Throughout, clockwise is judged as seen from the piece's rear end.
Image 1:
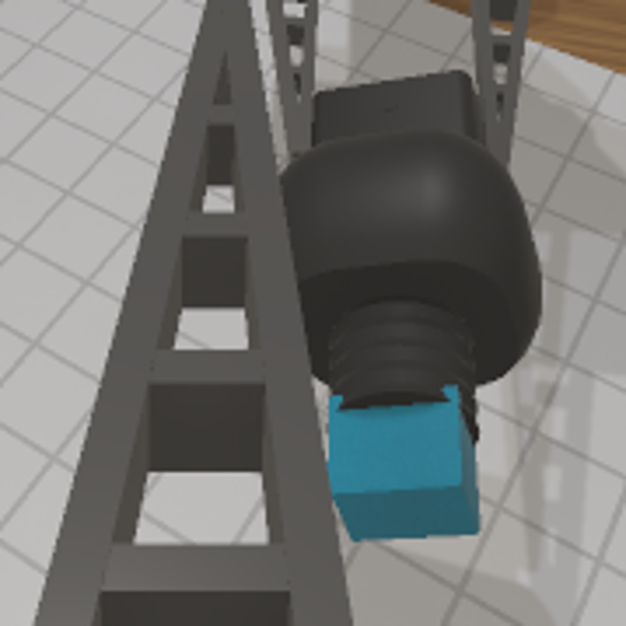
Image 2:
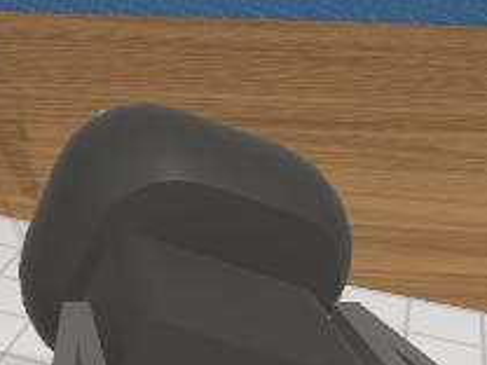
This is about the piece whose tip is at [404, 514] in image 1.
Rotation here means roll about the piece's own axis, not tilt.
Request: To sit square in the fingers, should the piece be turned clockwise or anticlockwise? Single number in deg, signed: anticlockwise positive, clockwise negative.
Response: +19
